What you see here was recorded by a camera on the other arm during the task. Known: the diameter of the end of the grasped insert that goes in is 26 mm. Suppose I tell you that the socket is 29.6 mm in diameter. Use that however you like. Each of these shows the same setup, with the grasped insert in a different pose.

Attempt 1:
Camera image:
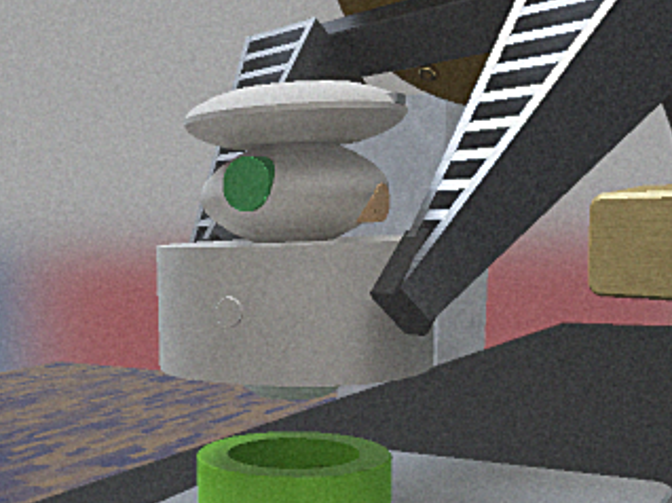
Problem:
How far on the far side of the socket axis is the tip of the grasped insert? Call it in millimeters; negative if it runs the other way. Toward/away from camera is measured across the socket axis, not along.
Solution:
0
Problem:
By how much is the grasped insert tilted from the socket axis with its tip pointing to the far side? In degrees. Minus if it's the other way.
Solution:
0

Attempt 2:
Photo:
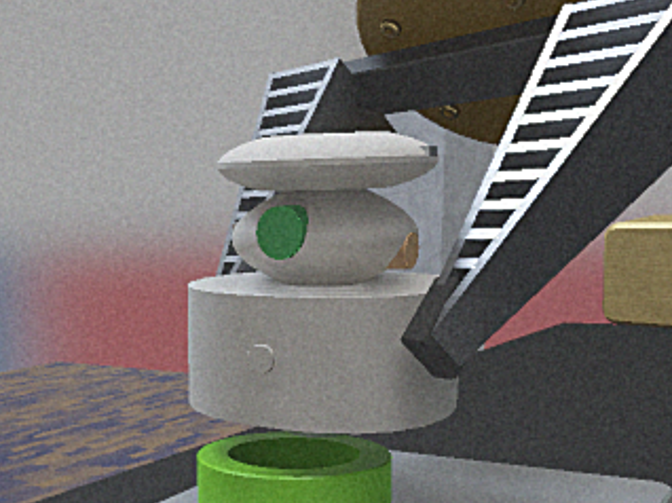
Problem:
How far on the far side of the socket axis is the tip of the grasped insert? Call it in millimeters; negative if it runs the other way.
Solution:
5
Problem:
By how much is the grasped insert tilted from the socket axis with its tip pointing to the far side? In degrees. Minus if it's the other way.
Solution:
2

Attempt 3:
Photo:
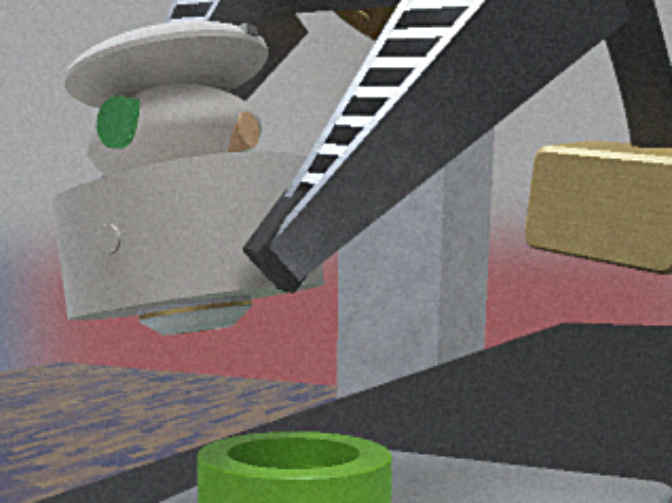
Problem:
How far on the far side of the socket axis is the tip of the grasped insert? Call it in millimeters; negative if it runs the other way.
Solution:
6
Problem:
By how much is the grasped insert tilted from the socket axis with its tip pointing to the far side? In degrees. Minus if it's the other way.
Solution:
-7

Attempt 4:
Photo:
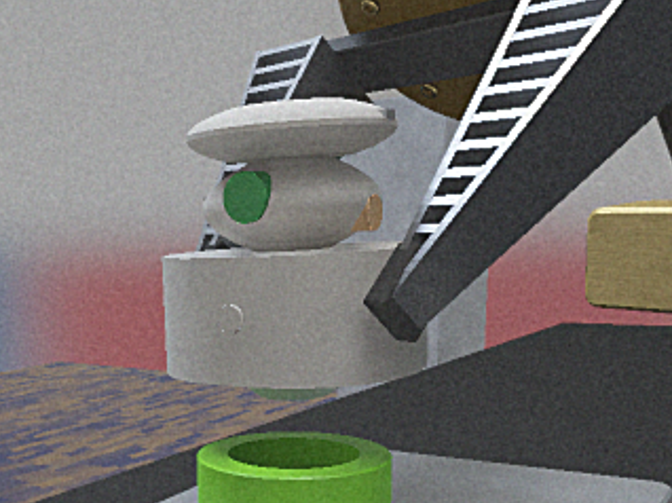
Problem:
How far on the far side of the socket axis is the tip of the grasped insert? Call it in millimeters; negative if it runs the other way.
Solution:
11
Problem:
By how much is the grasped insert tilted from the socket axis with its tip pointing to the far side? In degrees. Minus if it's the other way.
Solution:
0

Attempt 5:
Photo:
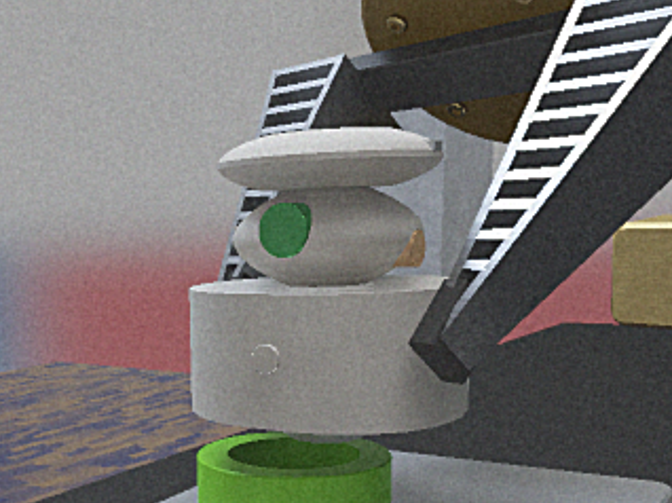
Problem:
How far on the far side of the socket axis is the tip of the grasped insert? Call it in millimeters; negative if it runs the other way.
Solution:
-1
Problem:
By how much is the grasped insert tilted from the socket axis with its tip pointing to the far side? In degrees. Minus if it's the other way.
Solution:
0

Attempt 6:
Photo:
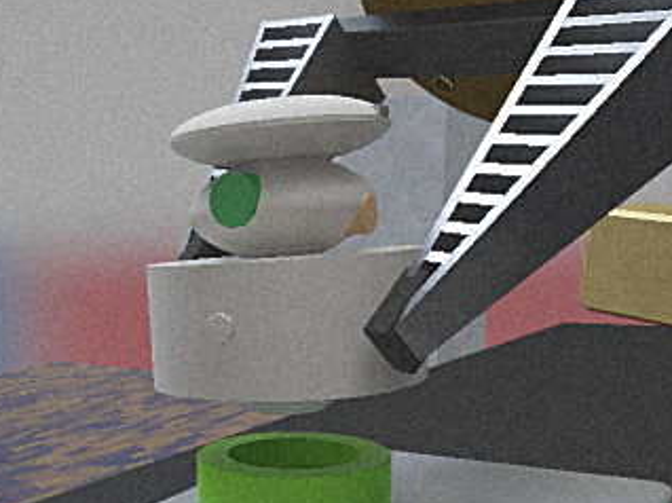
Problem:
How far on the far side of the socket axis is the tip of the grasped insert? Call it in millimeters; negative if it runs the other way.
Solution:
-2
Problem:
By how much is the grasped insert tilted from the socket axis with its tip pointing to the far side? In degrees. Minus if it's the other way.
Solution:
-1

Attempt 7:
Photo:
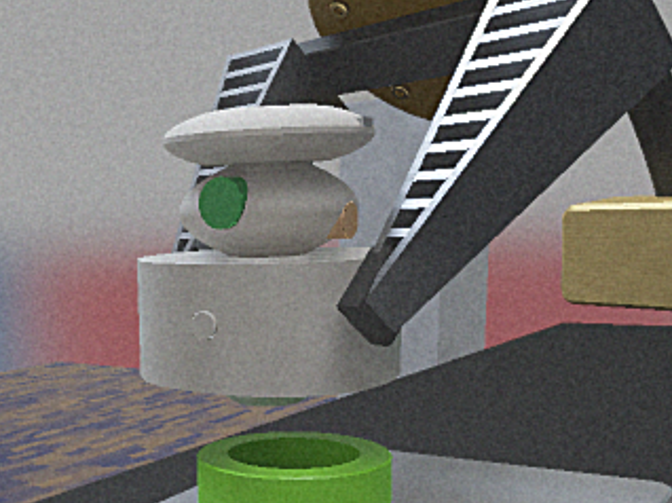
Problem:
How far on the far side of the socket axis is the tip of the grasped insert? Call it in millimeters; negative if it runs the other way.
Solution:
9
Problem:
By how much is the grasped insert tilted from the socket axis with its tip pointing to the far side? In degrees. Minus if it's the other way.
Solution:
1
